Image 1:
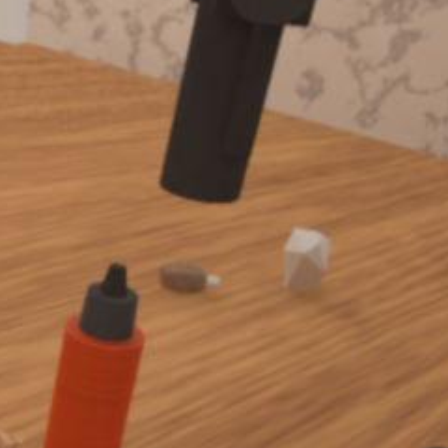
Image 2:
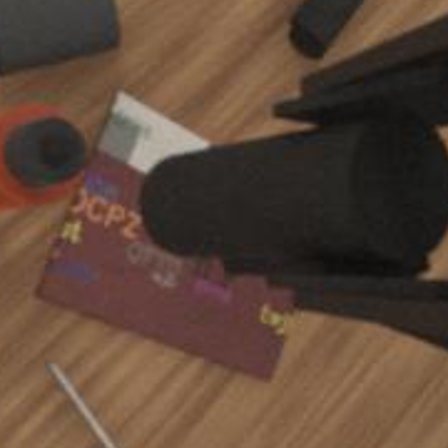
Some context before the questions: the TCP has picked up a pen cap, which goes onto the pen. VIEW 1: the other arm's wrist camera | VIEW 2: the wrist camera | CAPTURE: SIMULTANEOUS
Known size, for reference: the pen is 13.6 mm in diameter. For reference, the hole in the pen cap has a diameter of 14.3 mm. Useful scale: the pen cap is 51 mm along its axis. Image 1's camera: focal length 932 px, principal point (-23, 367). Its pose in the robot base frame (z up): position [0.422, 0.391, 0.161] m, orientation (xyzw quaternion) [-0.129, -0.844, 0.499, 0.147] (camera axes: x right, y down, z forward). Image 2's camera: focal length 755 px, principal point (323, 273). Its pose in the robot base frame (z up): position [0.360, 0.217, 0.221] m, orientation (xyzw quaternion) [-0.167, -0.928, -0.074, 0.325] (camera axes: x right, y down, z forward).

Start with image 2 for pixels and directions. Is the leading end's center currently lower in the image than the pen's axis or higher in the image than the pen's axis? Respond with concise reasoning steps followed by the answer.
Leading end at (185, 205), pen at (68, 146)
Gap along the axis ≈ 22.9 mm
Pushed straight on, it lands at (127, 210)
Its miss has a component of 72.8 px toward the bottom of the picture
Scale that way ≈ 5.51 px/mm
Offset = 72.8 / 5.51 = 13.2 mm
Answer: lower

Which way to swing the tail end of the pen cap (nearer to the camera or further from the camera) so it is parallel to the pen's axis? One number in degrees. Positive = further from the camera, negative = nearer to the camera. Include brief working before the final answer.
If it were straight, the pen cap would be seen about 29° from end-on
It's seen about 29° from end-on
Its tail end leans 29 - 29 = 0°
Answer: 0

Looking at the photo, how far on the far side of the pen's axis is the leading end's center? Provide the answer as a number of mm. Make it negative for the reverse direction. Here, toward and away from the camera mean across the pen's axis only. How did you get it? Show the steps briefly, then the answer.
Image 2: leading end at (185, 205), pen at (68, 146)
Image 1: leading end at (198, 191), pen at (118, 266)
Let g be the gap along the axis, d the offset away from image 2's camera, and s the offset downward in image 2
s ≈ 13.2 mm
In image 2 it looks 14.6 mm out along the axis: 0.36 g + 0.92 d - 0.12 s = 14.6
In image 1 it looks 18.8 mm out along the axis: 0.94 g + 0.15 d - 0.31 s = 18.8
Solving: g = 23.0 mm, d = 8.6 mm
Answer: +8.6

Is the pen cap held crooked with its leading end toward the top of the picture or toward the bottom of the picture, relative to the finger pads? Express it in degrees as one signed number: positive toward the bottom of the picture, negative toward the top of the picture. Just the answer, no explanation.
0
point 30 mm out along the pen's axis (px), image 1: (144, 139)
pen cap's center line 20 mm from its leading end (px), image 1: (221, 95)
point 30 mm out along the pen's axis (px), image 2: (141, 126)
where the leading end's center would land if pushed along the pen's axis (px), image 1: (175, 290)

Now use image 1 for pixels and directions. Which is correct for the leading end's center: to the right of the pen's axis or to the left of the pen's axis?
right

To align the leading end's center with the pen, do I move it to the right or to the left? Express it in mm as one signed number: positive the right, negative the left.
-13.7
